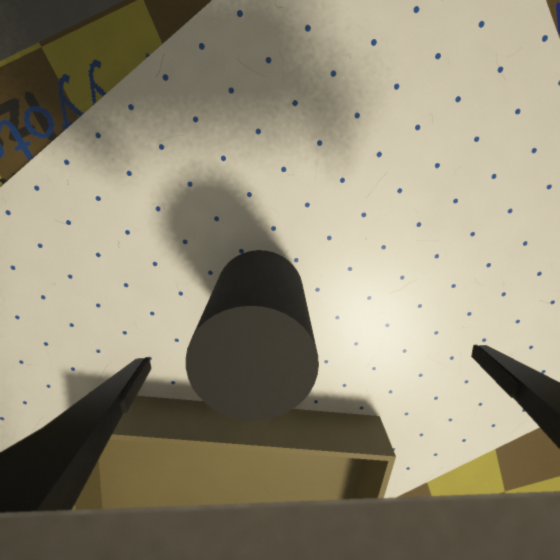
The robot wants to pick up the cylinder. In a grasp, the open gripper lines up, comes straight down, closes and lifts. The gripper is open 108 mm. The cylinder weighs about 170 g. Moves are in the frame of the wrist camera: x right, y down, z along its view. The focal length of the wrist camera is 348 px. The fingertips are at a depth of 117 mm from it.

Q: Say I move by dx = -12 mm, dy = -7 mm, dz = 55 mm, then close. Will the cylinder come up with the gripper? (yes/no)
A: yes

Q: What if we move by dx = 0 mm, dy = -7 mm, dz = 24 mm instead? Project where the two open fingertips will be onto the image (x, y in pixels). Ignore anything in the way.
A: (173, 330) and (438, 320)

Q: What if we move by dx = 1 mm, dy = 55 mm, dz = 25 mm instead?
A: (177, 483) and (441, 473)

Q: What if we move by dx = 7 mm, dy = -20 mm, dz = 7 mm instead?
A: (177, 300) and (480, 289)

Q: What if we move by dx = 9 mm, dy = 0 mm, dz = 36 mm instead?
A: (201, 343) and (446, 333)

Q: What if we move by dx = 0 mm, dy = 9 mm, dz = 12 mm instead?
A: (162, 380) and (453, 369)

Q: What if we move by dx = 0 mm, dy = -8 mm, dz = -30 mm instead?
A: (107, 358) and (536, 342)

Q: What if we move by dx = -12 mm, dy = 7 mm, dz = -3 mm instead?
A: (109, 387) and (438, 375)

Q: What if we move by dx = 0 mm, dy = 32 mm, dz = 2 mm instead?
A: (153, 456) and (468, 444)
